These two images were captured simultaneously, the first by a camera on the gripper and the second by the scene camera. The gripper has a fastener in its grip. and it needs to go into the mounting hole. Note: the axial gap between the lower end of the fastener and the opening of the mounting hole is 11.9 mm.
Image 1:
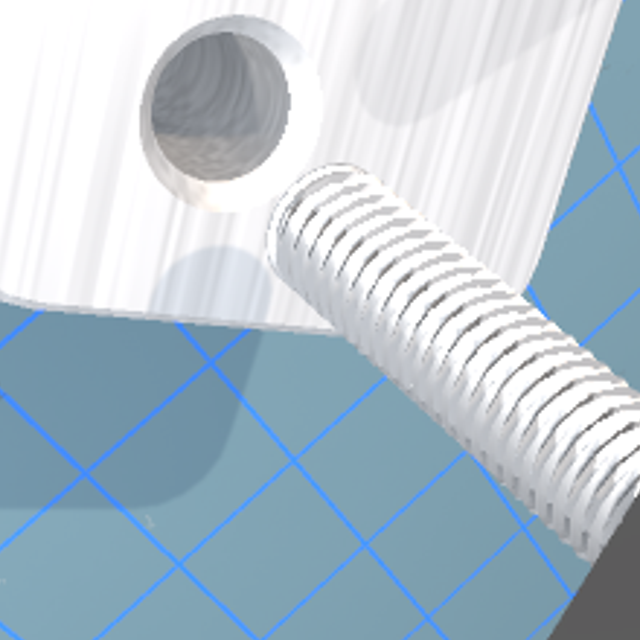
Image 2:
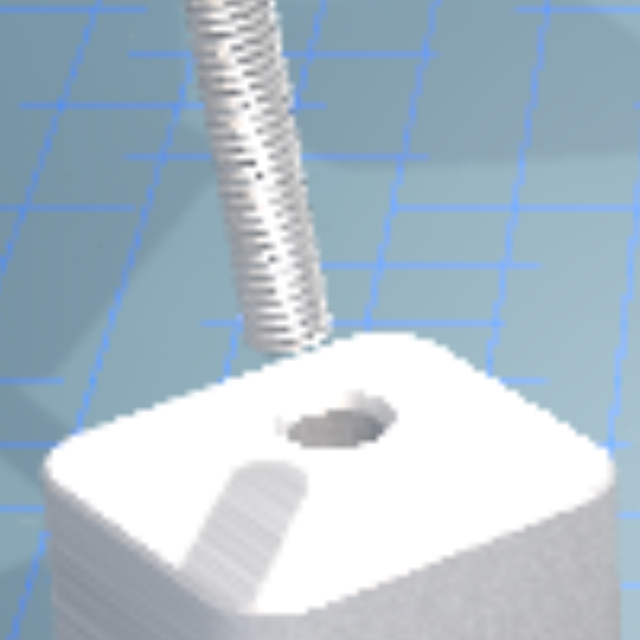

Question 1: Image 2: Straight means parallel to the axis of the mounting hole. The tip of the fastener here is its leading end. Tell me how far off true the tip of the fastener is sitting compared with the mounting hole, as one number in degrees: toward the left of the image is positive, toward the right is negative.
-6.2°
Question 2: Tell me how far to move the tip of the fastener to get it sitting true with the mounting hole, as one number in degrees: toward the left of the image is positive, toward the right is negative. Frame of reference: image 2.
6.2°
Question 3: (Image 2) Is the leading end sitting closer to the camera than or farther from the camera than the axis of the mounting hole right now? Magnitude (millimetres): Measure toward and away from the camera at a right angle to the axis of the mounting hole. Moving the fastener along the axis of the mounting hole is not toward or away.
Farther, 2 mm
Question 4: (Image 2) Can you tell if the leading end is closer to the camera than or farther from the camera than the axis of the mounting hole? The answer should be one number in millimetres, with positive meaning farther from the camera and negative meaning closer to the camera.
2
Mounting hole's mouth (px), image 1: (233, 116)
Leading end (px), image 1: (325, 225)
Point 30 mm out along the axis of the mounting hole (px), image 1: (423, 247)
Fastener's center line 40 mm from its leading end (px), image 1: (621, 484)
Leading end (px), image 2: (288, 336)
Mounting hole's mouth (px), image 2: (334, 419)
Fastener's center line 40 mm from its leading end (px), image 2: (238, 61)
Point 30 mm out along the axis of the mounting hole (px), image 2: (323, 220)
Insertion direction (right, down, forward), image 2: [0.01, 0.88, 0.48]
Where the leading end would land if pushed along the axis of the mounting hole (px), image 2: (293, 414)
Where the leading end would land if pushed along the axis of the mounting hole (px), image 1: (256, 176)
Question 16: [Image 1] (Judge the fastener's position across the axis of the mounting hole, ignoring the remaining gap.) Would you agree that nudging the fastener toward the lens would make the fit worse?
No
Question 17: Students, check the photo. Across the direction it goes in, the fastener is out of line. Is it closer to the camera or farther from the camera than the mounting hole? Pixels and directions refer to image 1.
Farther
